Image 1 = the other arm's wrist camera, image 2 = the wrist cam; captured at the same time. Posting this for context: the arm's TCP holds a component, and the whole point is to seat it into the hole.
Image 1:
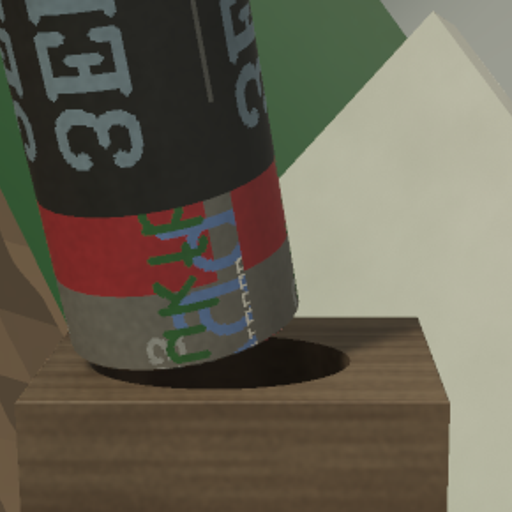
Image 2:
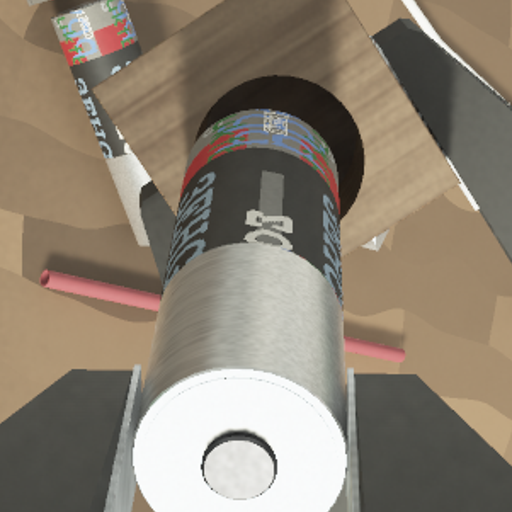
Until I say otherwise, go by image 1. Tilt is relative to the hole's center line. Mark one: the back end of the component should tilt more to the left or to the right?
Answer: right
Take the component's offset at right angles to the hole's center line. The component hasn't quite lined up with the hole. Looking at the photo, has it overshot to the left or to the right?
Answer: It has overshot to the left.
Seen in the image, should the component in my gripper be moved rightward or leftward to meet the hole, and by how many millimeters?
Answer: Rightward, 3.1 mm
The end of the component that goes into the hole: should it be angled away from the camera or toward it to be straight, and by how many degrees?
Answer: Toward the camera, 12°
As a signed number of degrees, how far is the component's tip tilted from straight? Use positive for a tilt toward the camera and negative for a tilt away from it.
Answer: -12°
